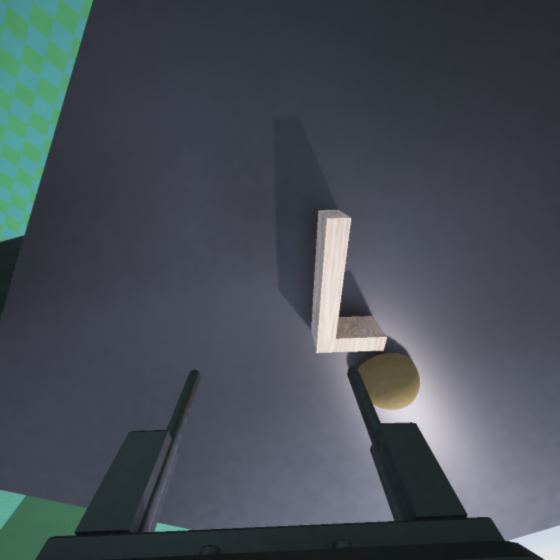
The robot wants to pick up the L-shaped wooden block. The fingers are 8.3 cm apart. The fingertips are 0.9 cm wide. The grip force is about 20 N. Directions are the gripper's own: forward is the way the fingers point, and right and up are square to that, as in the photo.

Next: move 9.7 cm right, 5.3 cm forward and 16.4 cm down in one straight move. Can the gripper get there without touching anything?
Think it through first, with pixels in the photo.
Path of the gripper's tip: (274, 372) to (359, 430)
Height above the table: 9.1 cm to 3.8 cm
Nothing is in the way.
Answer: Yes.

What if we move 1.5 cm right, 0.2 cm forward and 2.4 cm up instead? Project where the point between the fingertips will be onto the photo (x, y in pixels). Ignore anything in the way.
(301, 337)

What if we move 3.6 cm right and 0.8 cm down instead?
(336, 379)

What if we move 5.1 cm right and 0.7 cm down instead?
(361, 378)

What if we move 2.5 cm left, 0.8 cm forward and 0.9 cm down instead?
(234, 372)
